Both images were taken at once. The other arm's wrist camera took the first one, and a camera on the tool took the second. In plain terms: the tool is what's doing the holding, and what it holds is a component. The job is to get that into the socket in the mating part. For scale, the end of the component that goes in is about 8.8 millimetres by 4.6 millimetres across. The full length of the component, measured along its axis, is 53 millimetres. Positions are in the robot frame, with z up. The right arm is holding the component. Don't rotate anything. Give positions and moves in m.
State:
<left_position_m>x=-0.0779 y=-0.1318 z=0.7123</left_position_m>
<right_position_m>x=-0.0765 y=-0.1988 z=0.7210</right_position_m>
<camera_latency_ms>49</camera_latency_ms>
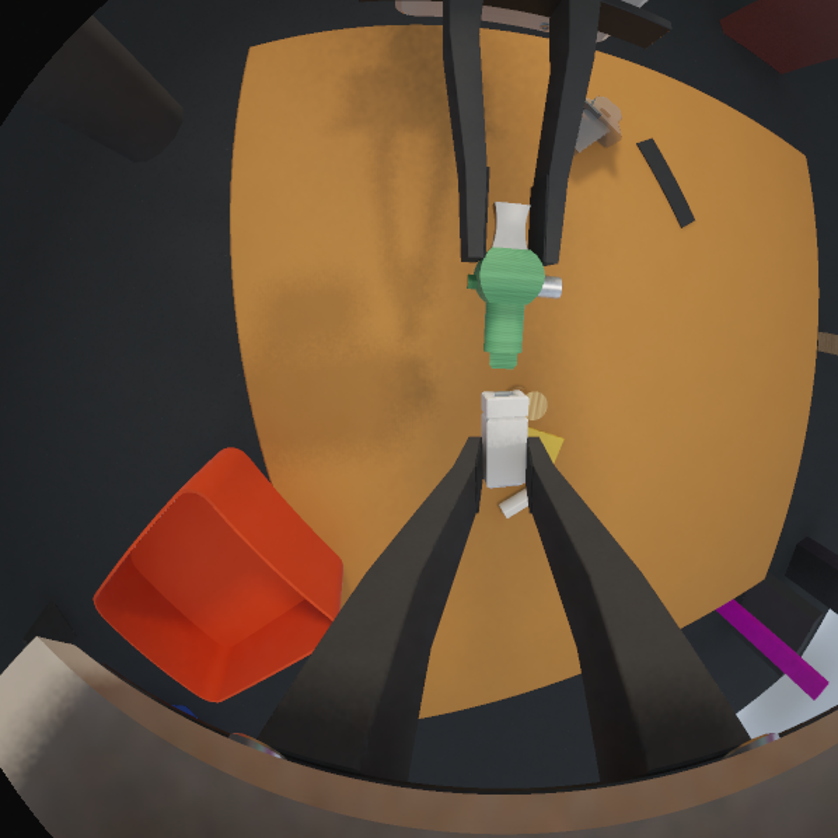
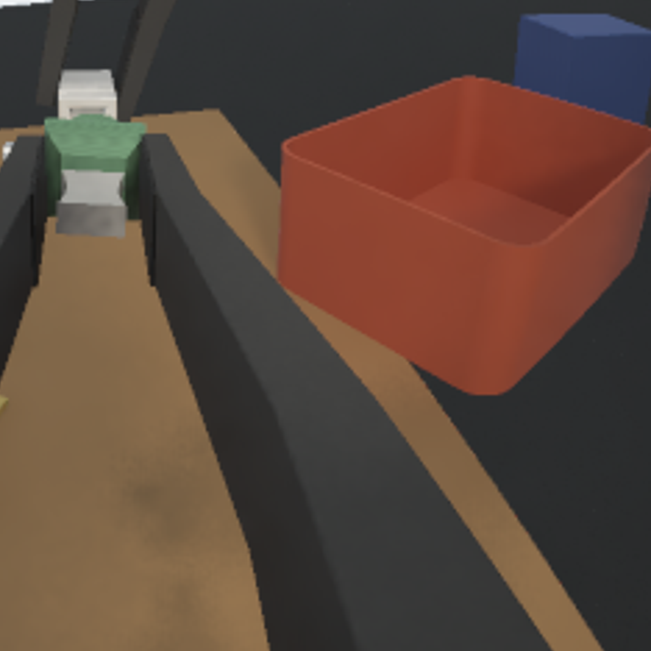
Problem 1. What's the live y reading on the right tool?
-0.1988 m
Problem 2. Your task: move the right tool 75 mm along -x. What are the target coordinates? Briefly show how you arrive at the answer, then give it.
Now at x=-0.0765 y=-0.1988 z=0.7210
Move by x=-0.0750 y=0.0000 z=0.0000
x: -0.0765 - 0.0750 = -0.1515
y: -0.1988 + 0.0000 = -0.1988
z: 0.7210 + 0.0000 = 0.7210
Answer: x=-0.1515 y=-0.1988 z=0.7210
